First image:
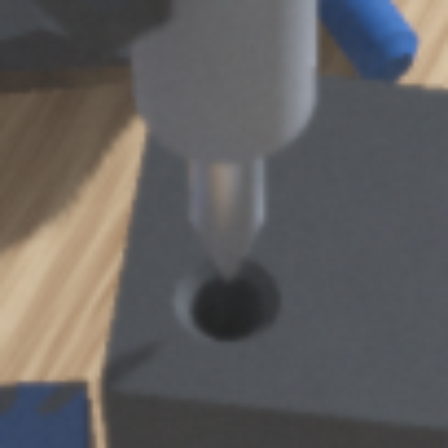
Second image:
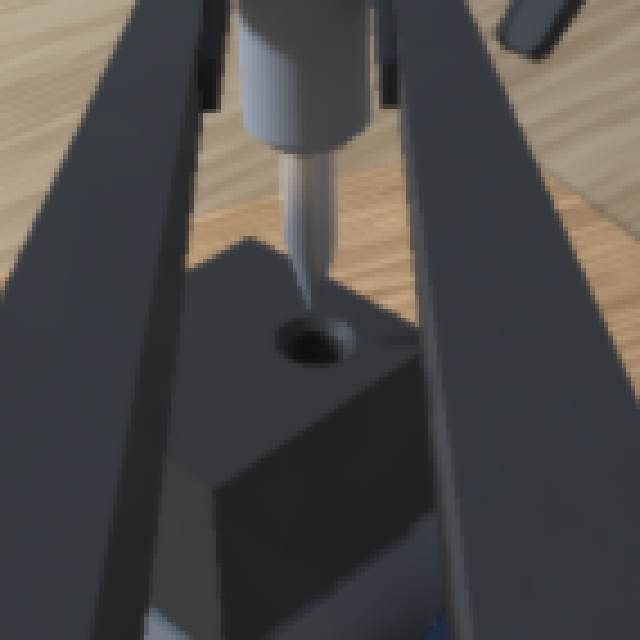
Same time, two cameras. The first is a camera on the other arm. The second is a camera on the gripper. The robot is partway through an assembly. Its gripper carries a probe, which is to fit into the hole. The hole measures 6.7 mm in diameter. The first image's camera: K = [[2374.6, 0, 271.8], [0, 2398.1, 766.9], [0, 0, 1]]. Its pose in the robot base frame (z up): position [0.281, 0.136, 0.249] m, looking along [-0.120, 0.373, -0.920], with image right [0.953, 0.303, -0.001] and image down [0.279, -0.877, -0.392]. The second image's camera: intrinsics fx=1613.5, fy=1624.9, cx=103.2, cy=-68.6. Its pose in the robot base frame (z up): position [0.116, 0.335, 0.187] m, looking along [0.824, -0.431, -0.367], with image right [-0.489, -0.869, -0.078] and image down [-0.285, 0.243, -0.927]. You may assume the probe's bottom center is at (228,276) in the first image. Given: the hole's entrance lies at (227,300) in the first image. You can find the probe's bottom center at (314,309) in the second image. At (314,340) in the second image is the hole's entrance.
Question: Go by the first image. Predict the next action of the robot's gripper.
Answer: It's lined up and straight, so slide it straight in.

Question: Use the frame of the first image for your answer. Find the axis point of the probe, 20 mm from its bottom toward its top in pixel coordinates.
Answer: (225,125)

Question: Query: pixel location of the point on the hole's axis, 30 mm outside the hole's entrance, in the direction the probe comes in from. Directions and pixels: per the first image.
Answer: (220,69)

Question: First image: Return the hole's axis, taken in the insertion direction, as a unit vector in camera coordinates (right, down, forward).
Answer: [0.00, 0.39, 0.92]

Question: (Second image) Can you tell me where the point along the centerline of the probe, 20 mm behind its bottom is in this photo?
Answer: (308,151)

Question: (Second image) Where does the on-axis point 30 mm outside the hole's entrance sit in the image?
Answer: (306,102)

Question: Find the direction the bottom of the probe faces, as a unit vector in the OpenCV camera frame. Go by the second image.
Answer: [0.08, 0.93, 0.36]

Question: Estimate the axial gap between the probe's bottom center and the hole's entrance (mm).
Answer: 4

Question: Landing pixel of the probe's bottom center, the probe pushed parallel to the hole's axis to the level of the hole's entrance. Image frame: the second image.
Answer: (315,338)

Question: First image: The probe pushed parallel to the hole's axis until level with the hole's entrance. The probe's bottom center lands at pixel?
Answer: (229,303)
